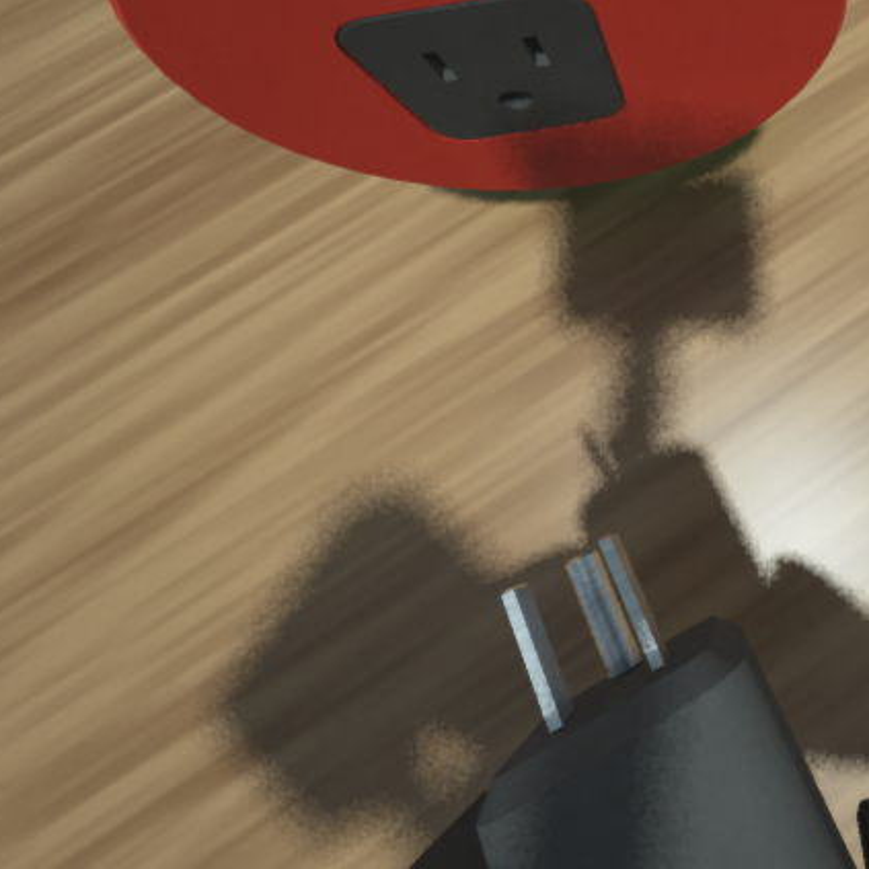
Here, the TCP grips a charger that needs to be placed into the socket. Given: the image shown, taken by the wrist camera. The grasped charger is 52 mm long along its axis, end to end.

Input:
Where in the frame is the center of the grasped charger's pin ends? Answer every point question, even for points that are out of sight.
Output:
(570, 558)
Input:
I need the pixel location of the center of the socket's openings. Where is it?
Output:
(502, 79)
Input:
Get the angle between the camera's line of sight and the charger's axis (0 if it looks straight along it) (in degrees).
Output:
87°
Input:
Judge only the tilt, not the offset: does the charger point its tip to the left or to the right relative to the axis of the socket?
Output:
left
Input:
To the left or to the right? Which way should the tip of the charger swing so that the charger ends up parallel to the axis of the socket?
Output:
right
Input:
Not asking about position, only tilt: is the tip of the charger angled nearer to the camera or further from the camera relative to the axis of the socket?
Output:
further
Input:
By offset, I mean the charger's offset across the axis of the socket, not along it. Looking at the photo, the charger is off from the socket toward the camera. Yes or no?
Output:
No
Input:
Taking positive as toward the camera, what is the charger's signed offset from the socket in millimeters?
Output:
-11.1 mm
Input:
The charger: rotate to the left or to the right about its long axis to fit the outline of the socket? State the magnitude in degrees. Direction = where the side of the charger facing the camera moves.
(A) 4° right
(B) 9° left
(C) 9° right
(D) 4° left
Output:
D
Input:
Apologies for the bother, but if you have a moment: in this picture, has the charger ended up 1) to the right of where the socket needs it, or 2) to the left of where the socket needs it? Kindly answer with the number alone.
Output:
1
